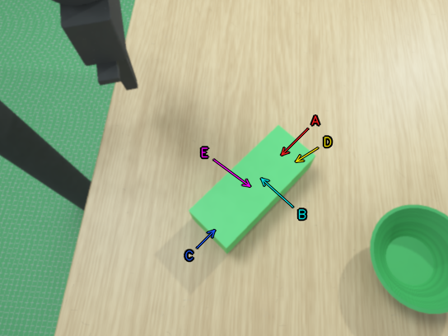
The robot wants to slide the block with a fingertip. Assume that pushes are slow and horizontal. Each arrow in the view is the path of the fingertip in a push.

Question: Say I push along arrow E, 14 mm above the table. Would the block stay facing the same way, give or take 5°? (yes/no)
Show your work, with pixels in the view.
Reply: The push goes from (213, 159) to (249, 186).
In the view, it goes mostly right.
The center of mass is at (253, 187).
The push's line passes through the center of mass.
Pushing right, through the center of mass, slides it with almost no turn.
Answer: yes
